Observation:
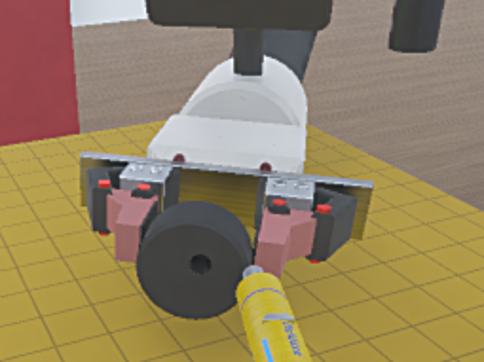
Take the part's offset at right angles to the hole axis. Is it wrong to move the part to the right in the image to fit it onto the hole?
Yes

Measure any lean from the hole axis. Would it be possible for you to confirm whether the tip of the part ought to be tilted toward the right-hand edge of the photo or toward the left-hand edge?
It ought to be tilted toward the right-hand edge.

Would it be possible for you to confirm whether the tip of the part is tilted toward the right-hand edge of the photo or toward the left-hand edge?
It is tilted toward the left-hand edge.

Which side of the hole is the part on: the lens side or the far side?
the lens side

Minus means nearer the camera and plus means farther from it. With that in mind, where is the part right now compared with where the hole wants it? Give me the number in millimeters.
-3 mm

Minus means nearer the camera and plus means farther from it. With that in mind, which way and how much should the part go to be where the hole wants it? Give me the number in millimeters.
+3 mm
